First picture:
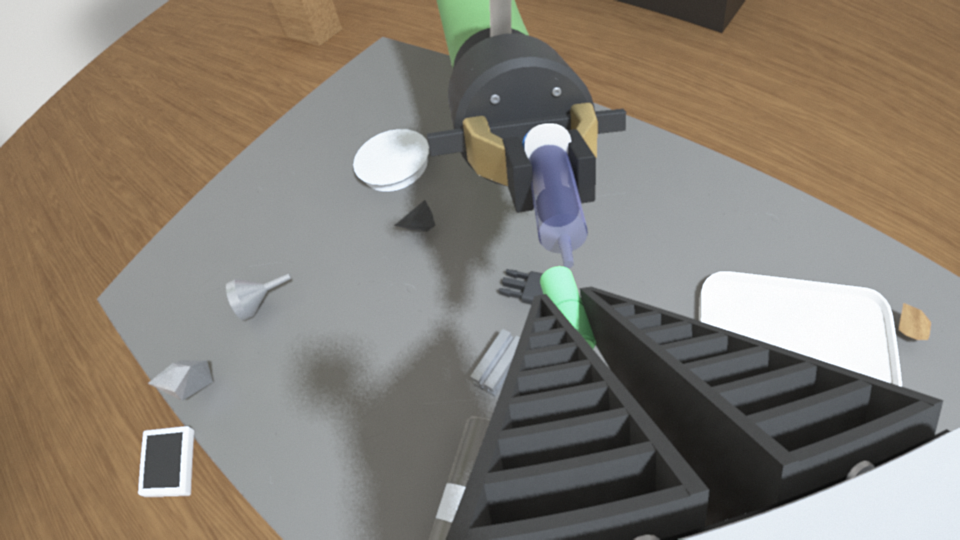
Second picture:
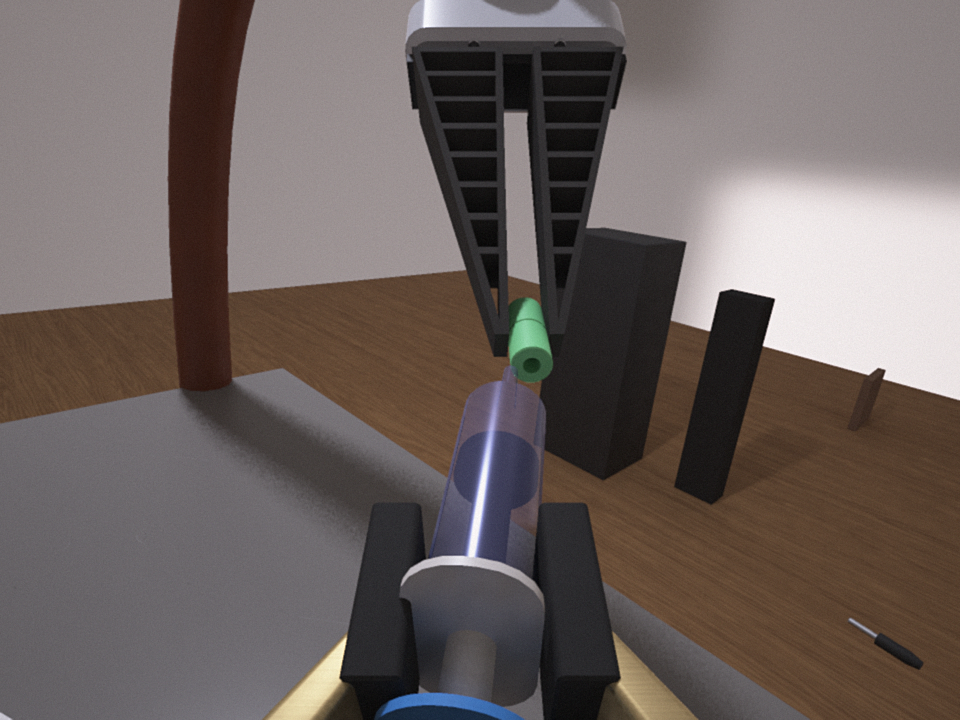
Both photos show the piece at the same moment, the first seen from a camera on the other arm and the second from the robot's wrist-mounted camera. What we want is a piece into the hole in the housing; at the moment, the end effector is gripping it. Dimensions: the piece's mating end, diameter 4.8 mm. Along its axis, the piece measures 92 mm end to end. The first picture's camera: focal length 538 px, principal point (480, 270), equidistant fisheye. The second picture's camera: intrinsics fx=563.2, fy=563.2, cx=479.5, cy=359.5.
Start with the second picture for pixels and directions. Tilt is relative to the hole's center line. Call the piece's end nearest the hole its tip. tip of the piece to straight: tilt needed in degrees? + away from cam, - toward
+2°

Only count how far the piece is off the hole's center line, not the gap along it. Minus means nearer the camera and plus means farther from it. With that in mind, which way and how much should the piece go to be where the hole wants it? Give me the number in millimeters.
+1.9 mm

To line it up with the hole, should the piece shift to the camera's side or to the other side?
the other side

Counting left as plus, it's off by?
5.8 mm

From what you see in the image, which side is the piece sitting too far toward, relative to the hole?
The left

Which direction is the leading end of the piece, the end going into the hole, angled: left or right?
right

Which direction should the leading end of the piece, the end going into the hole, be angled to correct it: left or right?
left
